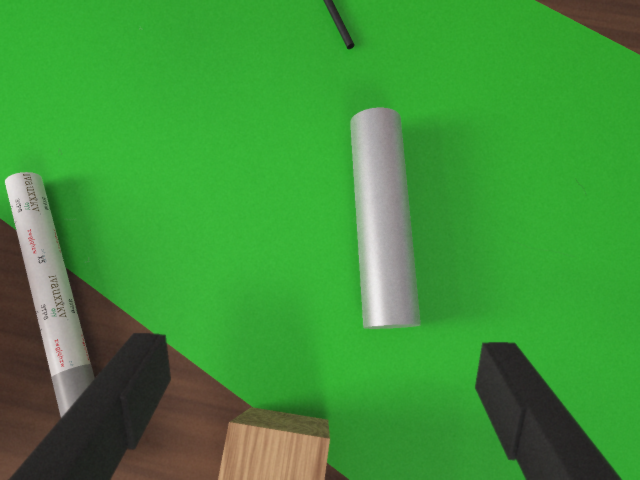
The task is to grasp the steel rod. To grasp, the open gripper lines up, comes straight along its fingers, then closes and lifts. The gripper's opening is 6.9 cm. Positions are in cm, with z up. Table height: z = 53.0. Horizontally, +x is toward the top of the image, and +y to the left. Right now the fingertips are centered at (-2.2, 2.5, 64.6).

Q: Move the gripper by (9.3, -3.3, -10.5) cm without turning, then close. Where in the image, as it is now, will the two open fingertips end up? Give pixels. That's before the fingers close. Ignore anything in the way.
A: (319, 166) and (456, 169)

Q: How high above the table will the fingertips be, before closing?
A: 1.0 cm

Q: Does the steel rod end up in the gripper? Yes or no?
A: Yes

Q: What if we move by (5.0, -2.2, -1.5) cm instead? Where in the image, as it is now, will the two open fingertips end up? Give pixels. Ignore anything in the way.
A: (277, 177) and (520, 182)

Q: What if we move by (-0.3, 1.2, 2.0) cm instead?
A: (61, 375) and (449, 385)

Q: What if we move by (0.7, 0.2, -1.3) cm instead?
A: (180, 327) and (451, 334)

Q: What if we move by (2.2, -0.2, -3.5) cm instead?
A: (218, 285) and (439, 290)

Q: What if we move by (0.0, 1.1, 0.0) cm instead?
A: (121, 356) and (430, 364)

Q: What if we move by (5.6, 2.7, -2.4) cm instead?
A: (121, 167) and (346, 172)

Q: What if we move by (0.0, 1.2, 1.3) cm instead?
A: (88, 356) and (439, 365)
